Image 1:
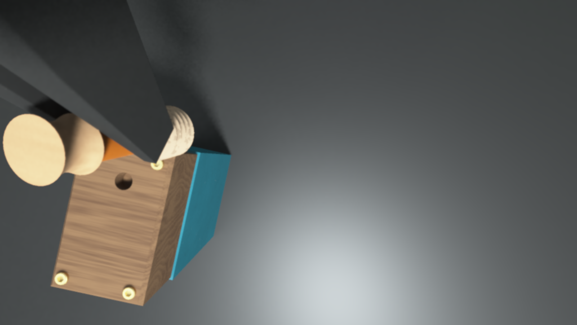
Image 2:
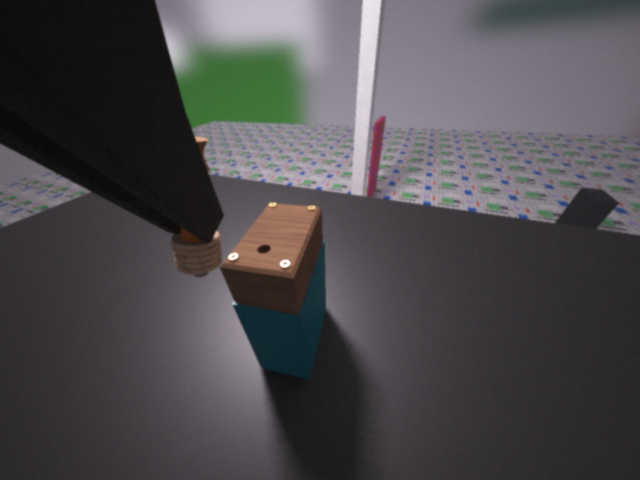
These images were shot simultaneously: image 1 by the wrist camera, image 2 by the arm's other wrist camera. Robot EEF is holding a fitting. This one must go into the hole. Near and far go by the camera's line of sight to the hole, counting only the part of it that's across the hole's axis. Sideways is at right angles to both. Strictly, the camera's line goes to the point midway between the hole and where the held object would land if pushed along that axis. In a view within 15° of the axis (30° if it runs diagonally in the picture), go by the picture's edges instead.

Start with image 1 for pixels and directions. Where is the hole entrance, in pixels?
[123, 181]
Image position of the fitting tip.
[179, 129]
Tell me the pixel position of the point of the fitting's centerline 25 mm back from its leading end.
[135, 136]
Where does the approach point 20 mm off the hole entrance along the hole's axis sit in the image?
[89, 185]
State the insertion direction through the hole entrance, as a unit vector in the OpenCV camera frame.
[-0.01, -0.01, 1.00]
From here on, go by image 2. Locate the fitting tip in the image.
[201, 272]
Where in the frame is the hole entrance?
[263, 248]
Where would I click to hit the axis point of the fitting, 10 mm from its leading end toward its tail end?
[198, 254]
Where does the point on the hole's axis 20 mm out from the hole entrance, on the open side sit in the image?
[256, 216]
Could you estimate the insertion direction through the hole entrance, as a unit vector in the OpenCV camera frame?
[0.05, 0.78, 0.62]
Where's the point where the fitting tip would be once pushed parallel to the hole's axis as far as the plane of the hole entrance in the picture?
[204, 278]
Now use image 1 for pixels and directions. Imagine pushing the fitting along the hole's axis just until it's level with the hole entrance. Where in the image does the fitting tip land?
[183, 130]
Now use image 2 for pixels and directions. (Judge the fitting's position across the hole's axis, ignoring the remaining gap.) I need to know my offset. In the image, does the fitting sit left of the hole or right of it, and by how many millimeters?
Left of it, 30.6 mm
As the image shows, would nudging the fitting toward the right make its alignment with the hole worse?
No
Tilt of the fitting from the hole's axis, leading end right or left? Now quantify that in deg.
13.9 deg left
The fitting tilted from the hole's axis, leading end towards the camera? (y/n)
Yes
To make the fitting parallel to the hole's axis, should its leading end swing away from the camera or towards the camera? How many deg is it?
3.9 deg away
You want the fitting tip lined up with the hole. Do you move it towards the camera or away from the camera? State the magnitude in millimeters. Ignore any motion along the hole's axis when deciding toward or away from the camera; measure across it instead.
6.2 mm away
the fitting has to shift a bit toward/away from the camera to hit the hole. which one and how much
away, 6.2 mm
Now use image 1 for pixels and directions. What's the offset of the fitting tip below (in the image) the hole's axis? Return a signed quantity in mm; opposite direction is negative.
-20.6
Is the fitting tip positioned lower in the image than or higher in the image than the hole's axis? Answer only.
Higher
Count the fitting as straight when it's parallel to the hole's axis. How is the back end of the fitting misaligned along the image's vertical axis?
Tilted down
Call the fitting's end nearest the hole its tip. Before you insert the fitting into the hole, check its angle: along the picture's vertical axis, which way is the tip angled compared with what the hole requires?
Up
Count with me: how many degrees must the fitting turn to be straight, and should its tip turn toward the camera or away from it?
10.3 degrees, away from the camera.
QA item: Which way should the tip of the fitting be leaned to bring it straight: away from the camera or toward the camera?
The tip should be leaned 10.3° away from the camera.
